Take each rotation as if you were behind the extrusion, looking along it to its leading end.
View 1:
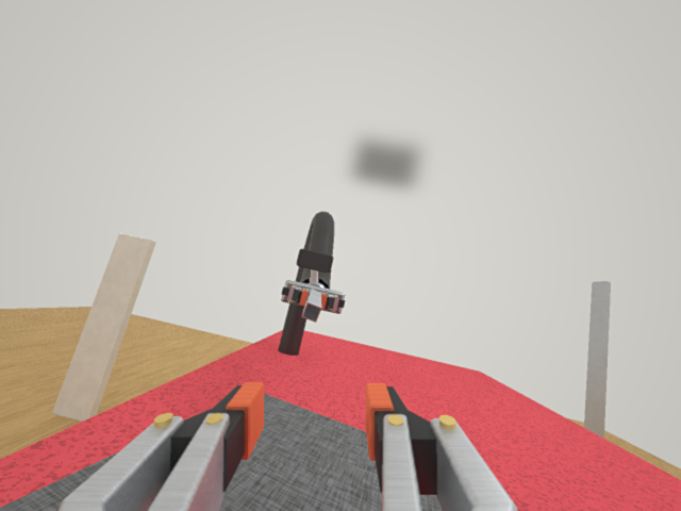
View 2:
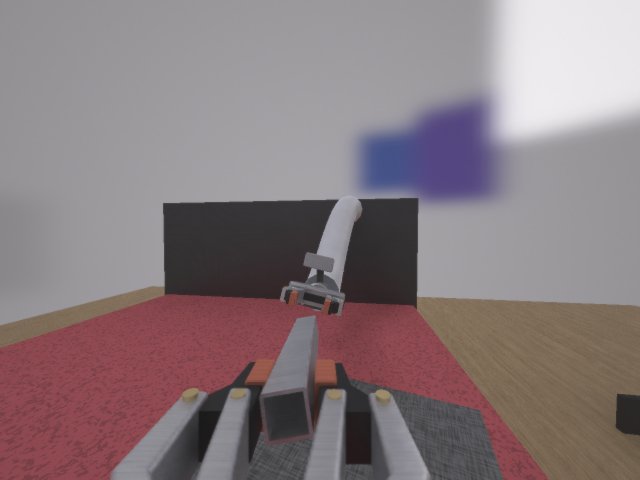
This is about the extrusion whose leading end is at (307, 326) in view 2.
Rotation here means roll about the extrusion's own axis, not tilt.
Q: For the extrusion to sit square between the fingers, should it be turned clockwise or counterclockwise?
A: clockwise
